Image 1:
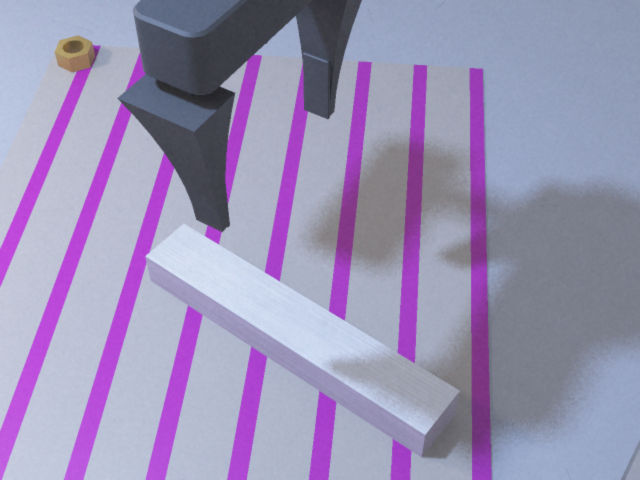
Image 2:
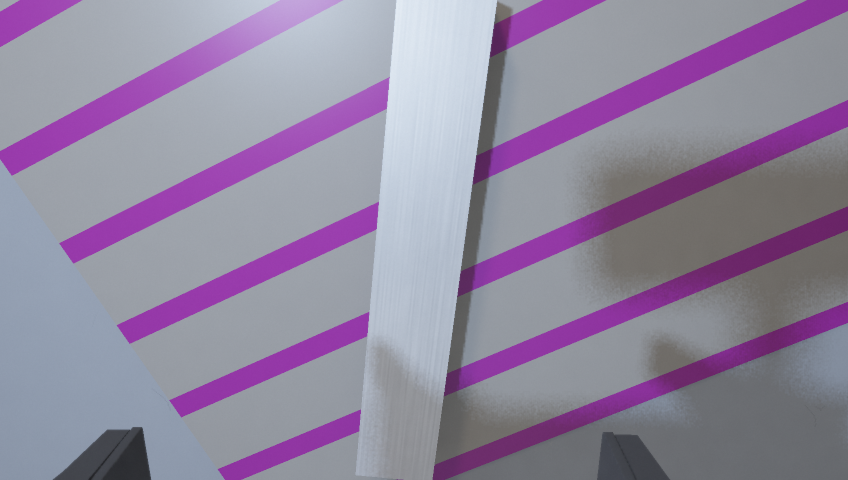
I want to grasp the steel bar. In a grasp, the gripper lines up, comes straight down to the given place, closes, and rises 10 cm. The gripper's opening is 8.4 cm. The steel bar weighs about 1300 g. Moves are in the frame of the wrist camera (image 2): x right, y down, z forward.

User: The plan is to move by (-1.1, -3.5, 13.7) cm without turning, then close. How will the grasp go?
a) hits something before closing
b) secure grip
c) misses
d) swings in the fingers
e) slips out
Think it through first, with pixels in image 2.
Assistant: Open fingertips: (276, 255) and (475, 256)
Their height above the table: 0.6 cm
Way in: clear.
The fingers overlap it by 1.8 cm from their tips.
Width at the pads: 3.4 cm
Once gripped, the pads press on it head-on.
Weight: about 1300 g
Center of mass: (417, 255), 0.2 cm horizontally from the middle of where it's gripped
The pads can hold that.
Answer: b

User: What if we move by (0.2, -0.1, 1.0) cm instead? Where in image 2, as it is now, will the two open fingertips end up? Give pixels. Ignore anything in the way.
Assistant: (181, 434) and (591, 438)

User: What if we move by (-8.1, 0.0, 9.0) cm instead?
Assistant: (35, 360) and (281, 362)

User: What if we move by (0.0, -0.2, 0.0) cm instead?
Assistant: (149, 445) and (598, 450)

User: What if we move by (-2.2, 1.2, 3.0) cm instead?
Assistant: (118, 459) and (469, 463)
